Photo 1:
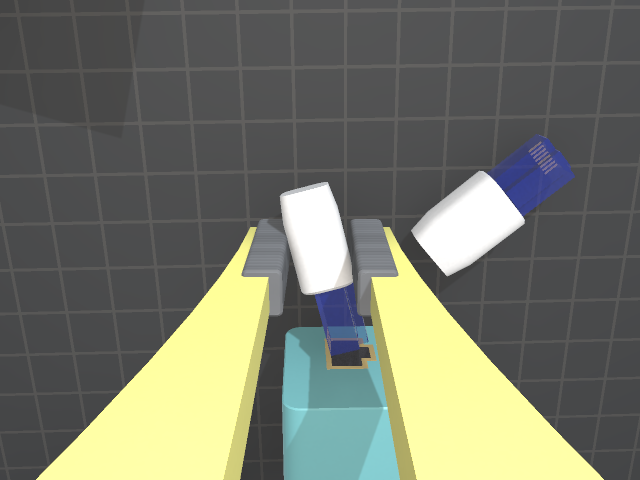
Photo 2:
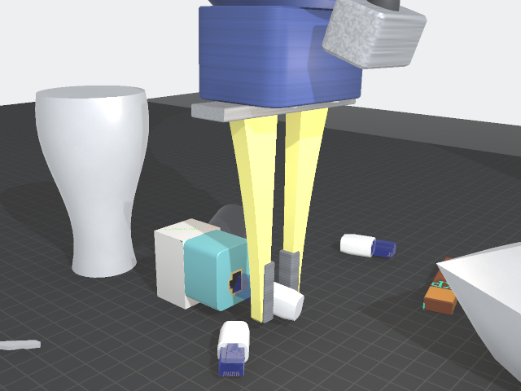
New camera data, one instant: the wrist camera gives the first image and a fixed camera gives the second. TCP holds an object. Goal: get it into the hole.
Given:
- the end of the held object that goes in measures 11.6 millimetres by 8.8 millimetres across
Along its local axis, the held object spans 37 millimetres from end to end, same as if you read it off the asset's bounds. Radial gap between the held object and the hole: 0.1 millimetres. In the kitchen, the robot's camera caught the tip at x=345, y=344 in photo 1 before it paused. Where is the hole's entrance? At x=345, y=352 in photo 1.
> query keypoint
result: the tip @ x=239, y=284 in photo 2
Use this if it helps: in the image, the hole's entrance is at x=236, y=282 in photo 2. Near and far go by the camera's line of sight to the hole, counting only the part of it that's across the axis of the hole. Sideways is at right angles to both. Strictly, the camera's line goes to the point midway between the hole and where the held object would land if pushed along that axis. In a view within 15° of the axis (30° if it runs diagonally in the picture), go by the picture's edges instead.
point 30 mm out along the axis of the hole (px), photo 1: x=347, y=229
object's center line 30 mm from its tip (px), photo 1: x=312, y=220
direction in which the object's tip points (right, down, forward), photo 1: [0.25, 0.96, 0.16]
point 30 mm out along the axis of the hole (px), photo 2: x=277, y=298
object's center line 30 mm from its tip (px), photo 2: x=287, y=303
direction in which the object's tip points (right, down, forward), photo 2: [-0.88, -0.29, 0.38]
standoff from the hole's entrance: 1.8 mm
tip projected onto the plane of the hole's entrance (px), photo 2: x=236, y=283
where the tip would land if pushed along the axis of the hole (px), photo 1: x=344, y=351

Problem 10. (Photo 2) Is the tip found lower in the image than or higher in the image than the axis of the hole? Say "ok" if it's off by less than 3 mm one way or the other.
ok

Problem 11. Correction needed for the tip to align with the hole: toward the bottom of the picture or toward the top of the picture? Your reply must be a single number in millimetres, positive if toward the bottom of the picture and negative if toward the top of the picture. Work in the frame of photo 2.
-0.5

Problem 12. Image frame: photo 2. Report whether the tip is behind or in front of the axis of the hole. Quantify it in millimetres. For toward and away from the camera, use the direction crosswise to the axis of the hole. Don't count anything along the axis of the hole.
behind, 0.5 mm

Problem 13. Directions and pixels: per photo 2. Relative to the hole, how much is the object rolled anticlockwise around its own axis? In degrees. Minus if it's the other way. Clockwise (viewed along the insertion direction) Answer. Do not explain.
-2

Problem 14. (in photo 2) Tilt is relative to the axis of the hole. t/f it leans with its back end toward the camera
false

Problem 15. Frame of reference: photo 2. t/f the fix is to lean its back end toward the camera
true
